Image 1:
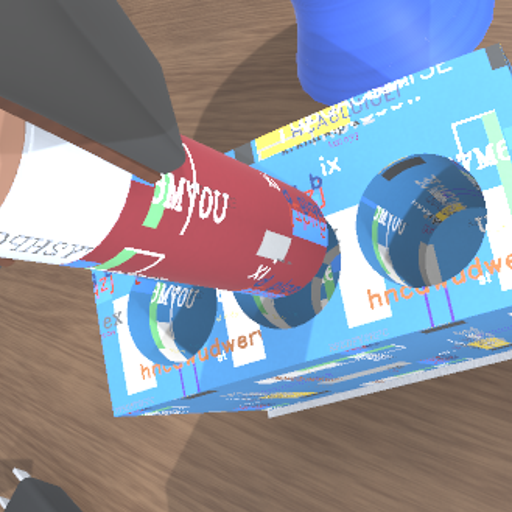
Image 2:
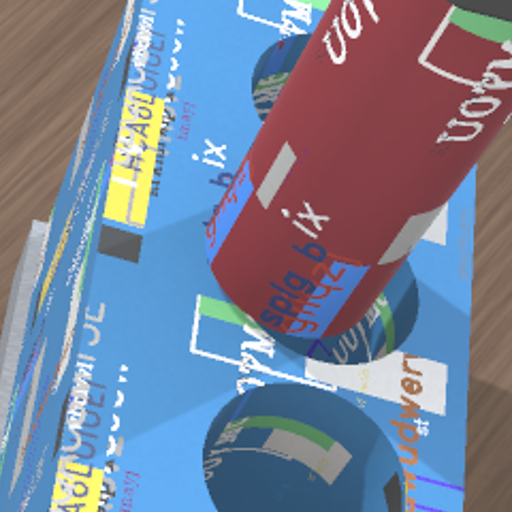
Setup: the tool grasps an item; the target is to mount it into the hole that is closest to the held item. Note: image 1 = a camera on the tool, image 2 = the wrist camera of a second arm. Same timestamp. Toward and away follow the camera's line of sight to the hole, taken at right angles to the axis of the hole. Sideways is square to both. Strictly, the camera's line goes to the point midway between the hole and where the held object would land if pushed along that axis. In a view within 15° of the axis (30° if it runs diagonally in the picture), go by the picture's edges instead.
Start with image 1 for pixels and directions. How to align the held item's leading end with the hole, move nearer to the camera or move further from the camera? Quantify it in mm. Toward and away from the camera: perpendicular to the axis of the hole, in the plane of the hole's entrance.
2.6 mm nearer
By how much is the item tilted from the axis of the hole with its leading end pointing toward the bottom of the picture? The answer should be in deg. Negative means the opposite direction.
-1
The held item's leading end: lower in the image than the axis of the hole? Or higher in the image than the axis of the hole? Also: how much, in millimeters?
3.8 mm higher
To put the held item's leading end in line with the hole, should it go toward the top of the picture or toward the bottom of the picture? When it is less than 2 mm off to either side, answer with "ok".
down
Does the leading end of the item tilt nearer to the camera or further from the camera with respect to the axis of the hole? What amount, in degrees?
3° further
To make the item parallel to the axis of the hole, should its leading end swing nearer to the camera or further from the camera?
nearer
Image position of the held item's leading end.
[276, 241]
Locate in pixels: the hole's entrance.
[282, 265]
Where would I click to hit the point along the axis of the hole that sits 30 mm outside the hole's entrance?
[182, 236]
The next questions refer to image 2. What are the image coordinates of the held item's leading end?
[289, 264]
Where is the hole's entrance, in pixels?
[325, 278]
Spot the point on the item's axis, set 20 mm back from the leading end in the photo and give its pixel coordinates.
[361, 151]
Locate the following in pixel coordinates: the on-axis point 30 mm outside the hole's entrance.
[431, 107]
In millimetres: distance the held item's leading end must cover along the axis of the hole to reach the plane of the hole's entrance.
0.7 mm
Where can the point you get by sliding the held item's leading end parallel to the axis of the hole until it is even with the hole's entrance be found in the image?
[287, 267]
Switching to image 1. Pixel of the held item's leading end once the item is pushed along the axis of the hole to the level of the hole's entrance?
[278, 242]
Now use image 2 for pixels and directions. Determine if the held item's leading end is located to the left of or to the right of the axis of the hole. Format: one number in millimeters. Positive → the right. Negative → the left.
-4.4
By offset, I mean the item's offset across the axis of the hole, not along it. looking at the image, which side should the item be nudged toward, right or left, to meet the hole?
right
